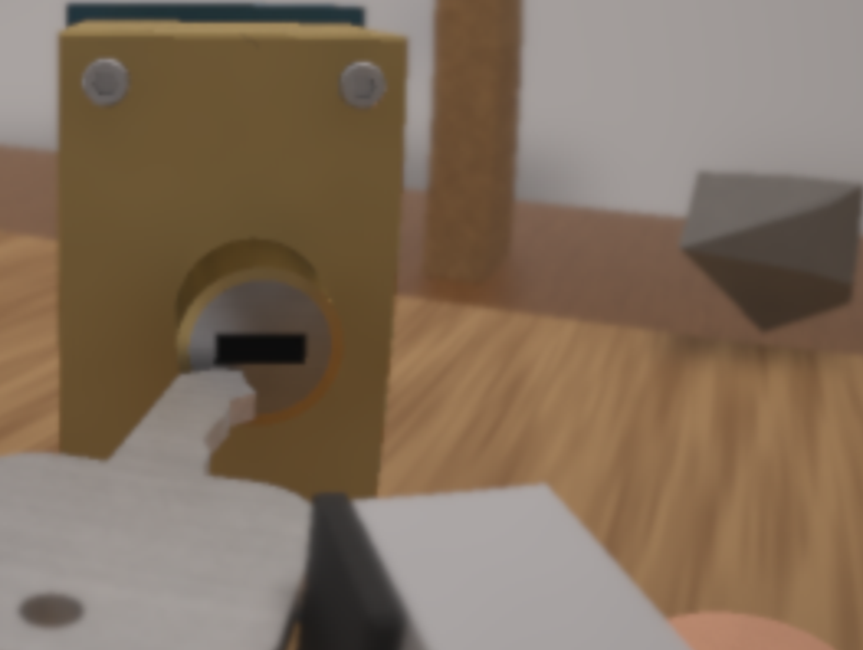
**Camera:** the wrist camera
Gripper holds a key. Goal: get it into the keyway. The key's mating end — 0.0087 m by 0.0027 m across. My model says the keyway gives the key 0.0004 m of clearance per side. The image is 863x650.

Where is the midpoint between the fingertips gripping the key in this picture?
(78, 596)
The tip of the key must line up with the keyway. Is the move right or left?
right
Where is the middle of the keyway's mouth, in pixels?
(260, 348)
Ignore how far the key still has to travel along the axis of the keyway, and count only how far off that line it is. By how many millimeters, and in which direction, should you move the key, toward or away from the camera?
2.0 mm toward the camera
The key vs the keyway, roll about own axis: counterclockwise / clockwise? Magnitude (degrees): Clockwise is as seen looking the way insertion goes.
0°
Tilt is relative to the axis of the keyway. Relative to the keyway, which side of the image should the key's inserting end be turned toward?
Left
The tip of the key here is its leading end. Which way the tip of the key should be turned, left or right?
It should be turned to the left.
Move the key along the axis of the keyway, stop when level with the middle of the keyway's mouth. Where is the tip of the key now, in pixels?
(227, 374)
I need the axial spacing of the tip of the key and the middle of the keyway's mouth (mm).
2.5
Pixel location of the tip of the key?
(228, 382)
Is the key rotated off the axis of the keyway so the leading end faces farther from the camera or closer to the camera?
farther
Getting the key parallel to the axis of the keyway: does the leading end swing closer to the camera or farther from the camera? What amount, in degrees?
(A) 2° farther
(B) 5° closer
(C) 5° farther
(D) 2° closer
B
